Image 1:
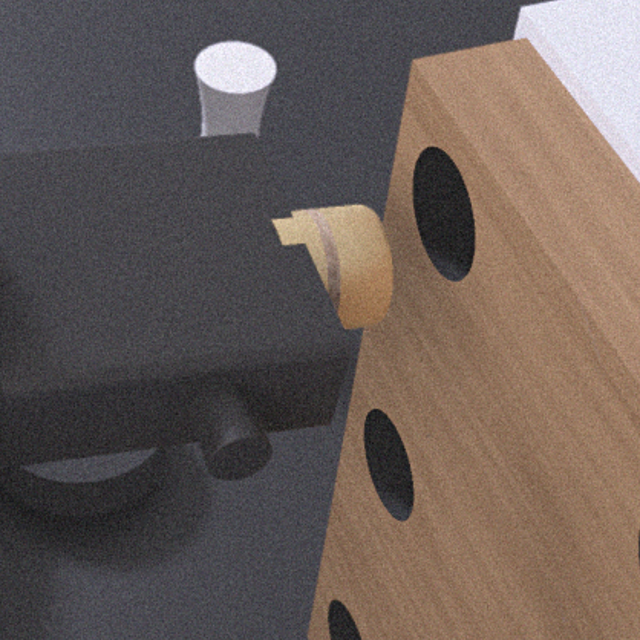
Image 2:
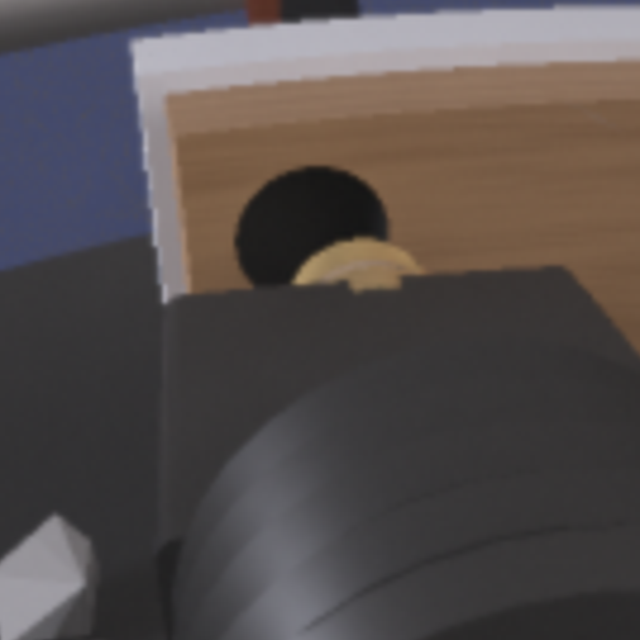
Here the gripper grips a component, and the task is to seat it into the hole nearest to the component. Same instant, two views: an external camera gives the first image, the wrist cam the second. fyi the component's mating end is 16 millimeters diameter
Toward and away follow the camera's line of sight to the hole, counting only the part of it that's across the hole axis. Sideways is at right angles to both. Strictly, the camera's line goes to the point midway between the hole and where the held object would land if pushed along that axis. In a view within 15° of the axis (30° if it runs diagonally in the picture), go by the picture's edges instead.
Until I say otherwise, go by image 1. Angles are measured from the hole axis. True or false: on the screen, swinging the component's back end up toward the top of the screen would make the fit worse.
True

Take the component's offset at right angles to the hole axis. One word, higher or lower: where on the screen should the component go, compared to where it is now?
higher

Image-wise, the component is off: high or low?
Low

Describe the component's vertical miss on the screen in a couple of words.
Too far down
